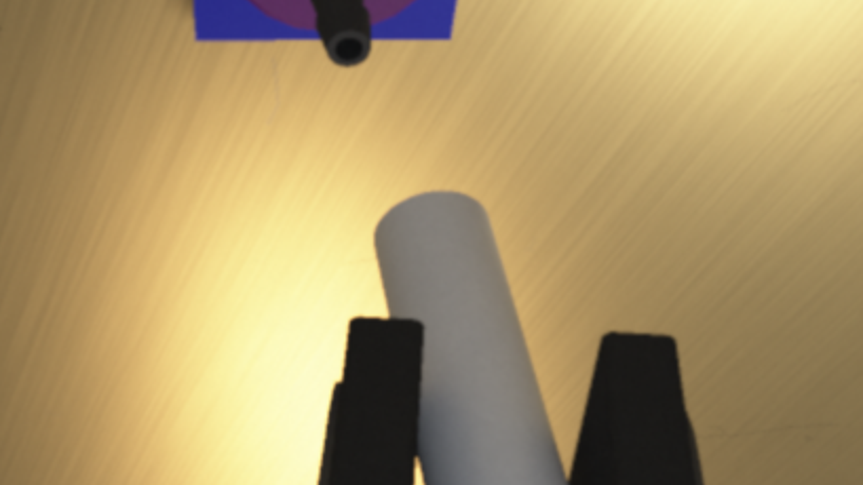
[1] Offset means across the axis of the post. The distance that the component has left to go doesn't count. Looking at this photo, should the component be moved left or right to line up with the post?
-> It should be moved left.
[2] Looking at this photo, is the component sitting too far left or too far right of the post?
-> It's sitting too far right.
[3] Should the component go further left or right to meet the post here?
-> left
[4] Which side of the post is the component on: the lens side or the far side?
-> the far side
